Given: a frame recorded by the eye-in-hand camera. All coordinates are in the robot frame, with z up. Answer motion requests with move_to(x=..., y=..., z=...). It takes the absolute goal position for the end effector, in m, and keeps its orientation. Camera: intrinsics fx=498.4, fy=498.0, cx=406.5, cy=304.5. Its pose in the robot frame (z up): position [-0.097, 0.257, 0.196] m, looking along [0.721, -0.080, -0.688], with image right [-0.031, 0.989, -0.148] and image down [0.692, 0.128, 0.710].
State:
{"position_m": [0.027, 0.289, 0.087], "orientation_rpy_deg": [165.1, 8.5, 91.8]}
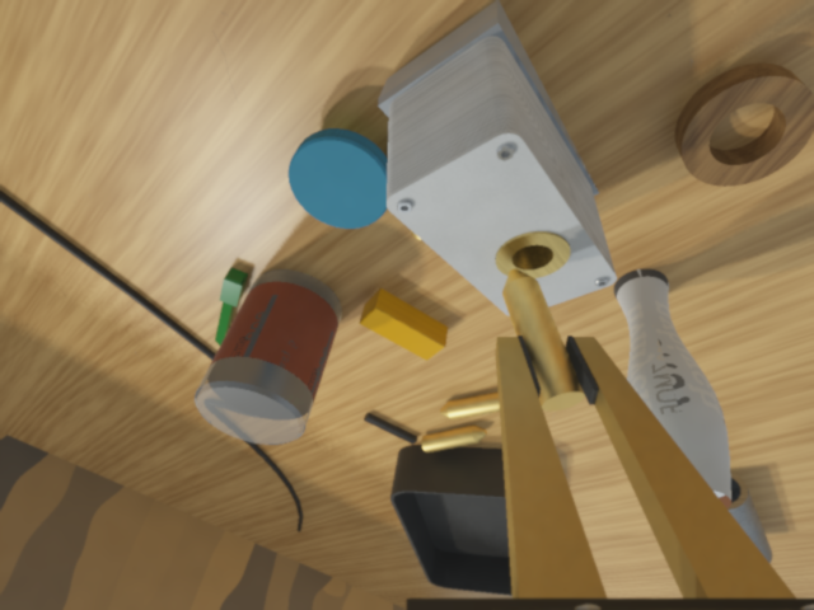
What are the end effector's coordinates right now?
[0.027, 0.289, 0.087]
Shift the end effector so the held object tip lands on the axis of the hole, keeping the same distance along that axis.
move_to(x=0.022, y=0.295, z=0.087)
